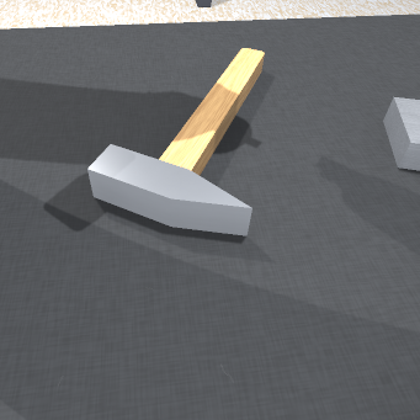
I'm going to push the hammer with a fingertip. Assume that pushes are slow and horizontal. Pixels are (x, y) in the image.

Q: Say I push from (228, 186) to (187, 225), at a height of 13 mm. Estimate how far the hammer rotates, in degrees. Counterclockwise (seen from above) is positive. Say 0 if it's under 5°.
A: -30
